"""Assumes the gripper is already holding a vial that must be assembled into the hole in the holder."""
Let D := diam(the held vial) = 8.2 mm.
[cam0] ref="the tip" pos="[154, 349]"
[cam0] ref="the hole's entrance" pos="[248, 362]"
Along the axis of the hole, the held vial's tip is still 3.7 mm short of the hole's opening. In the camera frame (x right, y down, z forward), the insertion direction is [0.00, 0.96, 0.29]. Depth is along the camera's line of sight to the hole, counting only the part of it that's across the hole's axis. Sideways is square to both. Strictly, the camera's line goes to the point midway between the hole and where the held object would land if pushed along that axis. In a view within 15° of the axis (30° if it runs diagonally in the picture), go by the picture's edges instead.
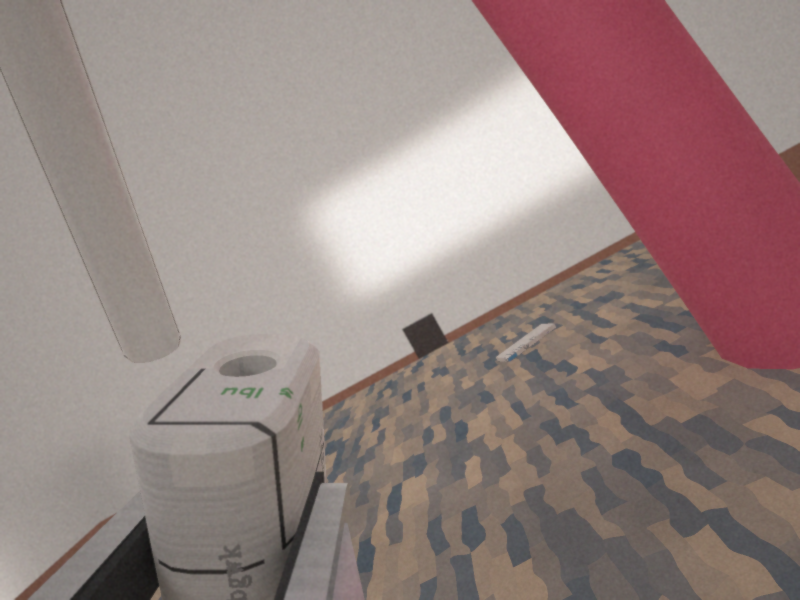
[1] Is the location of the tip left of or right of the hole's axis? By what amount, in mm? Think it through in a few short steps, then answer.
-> Tip at [154, 349], hole at [248, 362]
Gap along the axis ≈ 3.7 mm
Pushed straight in, it lands at [158, 371]
Its miss has a component of 90.2 px left
Scale that way ≈ 6.87 px/mm
Offset = 90.2 / 6.87 = 13.1 mm
So: Left, 13.1 mm
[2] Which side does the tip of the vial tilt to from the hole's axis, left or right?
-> Right
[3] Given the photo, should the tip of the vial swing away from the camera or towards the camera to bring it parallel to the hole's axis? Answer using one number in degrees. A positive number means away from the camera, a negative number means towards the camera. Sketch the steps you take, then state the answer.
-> If it were straight, the vial would be seen about 70° from end-on
It's seen about 64° from end-on
Its back end leans 70 - 64 = 6° towards the camera, so its tip points away from the camera
So: -6
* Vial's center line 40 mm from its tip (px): [38, 54]
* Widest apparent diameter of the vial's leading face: 55 px
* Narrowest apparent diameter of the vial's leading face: 21 px
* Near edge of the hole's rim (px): [252, 373]
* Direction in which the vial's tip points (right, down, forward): [0.08, 0.89, 0.45]
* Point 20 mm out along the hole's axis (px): [234, 240]
